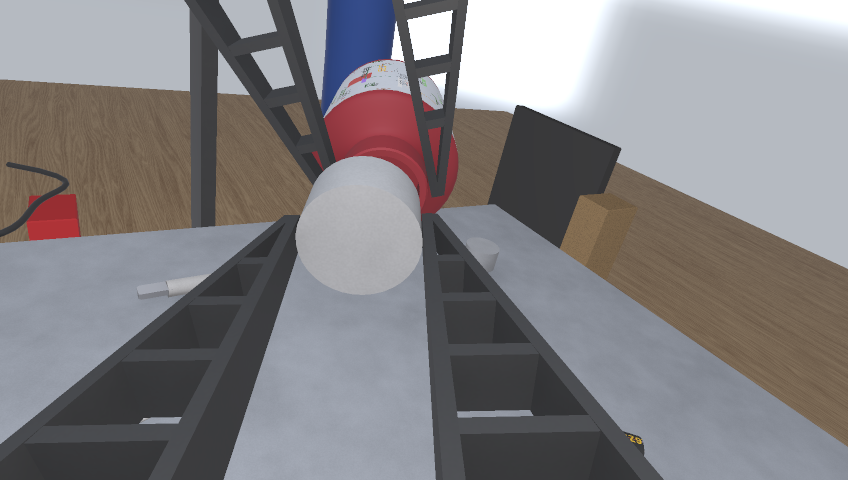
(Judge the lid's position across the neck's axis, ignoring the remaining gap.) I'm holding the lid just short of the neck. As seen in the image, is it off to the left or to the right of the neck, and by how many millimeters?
To the left, 5.0 mm
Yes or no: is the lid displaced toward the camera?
No
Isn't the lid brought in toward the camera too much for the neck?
No
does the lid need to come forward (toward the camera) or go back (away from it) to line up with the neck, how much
forward, 2.1 mm
